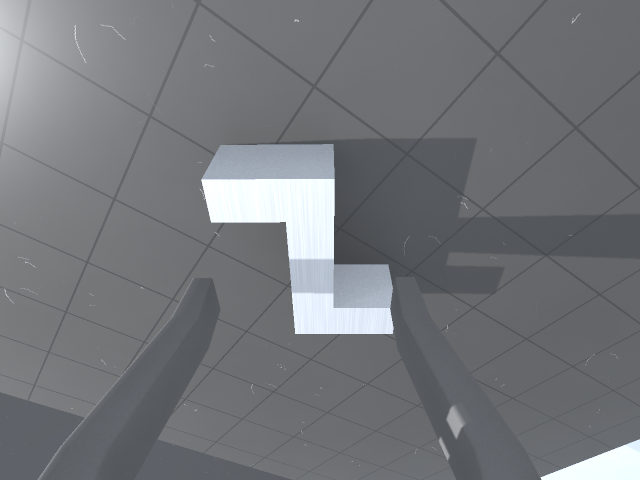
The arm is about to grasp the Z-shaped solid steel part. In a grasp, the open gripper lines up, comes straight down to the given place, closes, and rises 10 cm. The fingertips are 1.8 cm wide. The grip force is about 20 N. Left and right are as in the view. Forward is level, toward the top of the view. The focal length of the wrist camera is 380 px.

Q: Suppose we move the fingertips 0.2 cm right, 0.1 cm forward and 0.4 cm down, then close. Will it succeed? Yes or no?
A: No

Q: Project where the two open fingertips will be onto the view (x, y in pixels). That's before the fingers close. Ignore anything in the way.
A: (223, 287) and (395, 286)

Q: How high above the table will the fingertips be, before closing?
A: 3.7 cm
